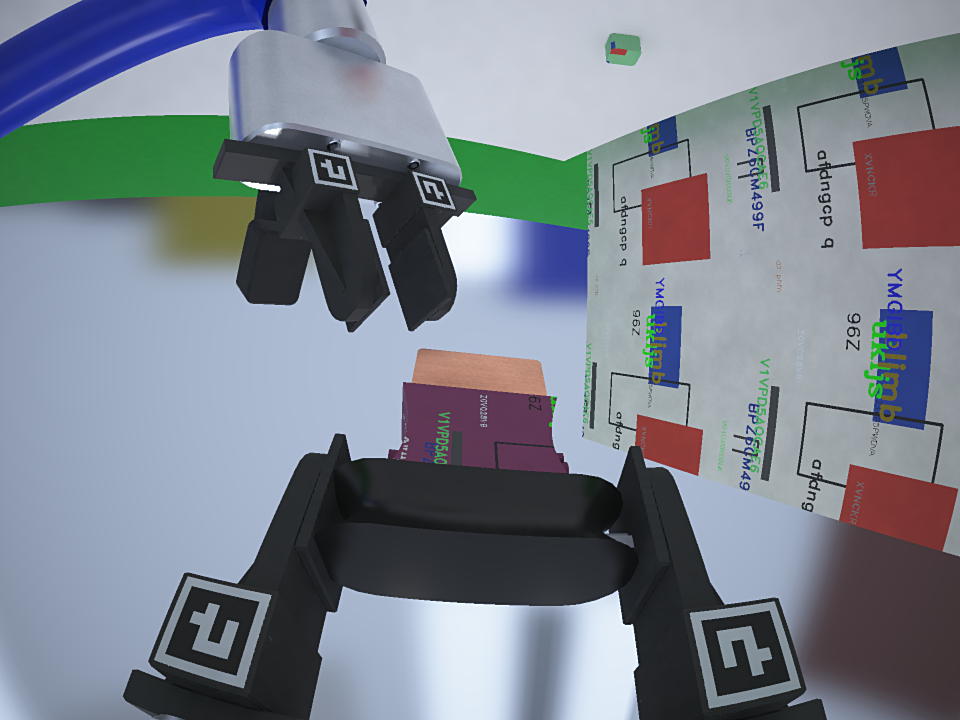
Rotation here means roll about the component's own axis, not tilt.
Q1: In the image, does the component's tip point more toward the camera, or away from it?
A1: away
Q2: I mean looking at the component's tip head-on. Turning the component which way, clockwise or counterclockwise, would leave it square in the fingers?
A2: clockwise
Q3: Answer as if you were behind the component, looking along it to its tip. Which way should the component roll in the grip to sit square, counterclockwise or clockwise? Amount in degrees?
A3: counterclockwise, 6°
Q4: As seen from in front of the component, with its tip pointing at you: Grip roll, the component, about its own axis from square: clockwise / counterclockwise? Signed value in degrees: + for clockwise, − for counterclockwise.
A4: -6
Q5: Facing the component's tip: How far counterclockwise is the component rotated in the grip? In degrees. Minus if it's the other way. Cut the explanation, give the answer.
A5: 6
